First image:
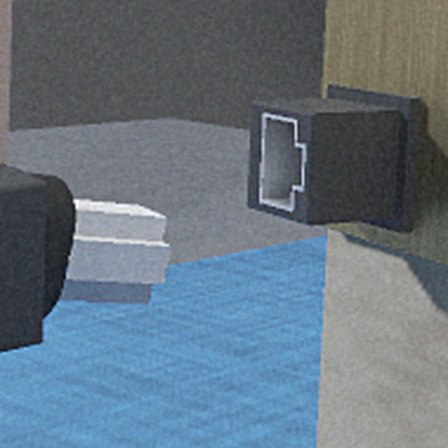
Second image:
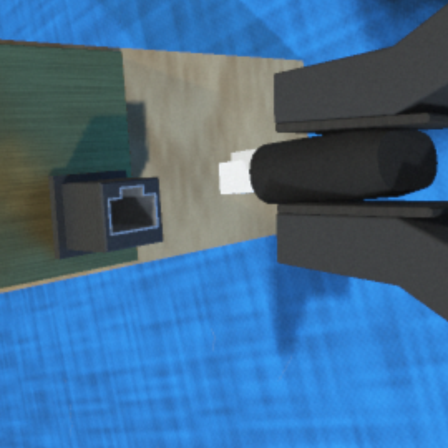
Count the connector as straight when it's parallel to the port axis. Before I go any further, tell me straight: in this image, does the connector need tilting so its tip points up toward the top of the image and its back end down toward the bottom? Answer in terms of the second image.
Yes
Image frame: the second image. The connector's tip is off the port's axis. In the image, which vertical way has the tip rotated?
Down
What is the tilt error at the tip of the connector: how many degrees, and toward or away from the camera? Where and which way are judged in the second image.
9° away from the camera
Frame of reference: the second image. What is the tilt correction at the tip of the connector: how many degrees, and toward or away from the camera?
9° toward the camera
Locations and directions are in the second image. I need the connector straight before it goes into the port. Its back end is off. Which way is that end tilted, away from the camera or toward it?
Toward the camera.
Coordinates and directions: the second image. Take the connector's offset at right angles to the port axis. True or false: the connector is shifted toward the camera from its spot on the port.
False
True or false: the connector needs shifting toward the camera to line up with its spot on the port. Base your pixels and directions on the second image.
True
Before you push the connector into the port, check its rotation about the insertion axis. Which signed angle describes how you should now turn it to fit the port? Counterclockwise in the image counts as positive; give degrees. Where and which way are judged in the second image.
+3°
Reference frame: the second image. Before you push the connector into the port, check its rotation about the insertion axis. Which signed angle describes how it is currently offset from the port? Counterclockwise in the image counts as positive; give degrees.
-3°
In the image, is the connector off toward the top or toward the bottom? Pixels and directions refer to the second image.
Top
